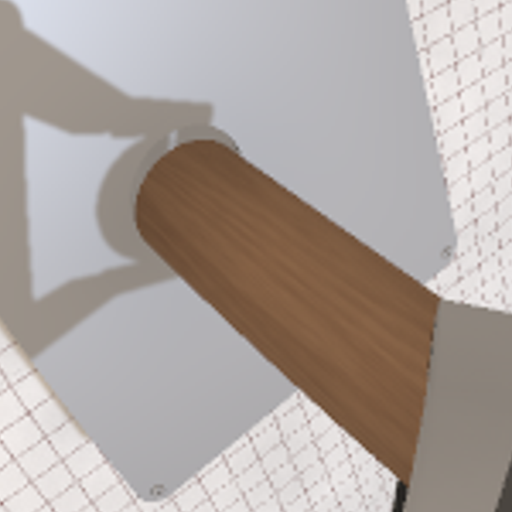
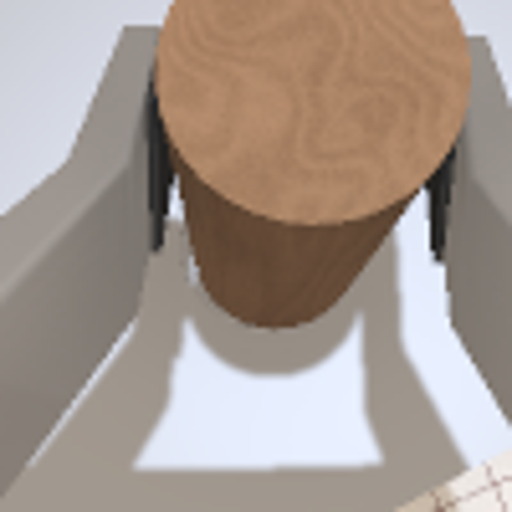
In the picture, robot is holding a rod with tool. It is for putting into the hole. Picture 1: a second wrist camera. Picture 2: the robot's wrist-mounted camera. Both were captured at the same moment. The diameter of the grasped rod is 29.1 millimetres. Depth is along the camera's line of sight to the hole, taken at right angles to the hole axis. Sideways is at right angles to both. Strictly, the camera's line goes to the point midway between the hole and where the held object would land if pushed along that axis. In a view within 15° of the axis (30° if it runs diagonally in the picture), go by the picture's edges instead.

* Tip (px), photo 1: (191, 198)
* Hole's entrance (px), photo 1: (188, 187)
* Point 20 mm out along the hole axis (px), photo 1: (235, 221)
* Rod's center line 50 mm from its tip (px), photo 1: (322, 307)
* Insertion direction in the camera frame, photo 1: [-0.68, -0.41, 0.61]
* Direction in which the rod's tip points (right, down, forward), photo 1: [-0.67, -0.44, 0.60]
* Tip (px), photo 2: (276, 247)
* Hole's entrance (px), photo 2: (266, 246)
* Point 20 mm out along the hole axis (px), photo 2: (264, 228)
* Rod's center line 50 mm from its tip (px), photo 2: (287, 197)
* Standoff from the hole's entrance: 2.4 mm
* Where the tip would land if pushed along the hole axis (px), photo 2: (276, 249)
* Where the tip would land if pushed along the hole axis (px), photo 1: (186, 194)

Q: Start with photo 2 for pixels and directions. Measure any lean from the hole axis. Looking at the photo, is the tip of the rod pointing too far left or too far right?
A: It's pointing too far left.

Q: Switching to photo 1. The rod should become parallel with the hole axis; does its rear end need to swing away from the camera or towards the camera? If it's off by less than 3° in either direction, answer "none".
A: none

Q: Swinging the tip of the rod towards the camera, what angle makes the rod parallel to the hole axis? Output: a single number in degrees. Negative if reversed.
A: -1
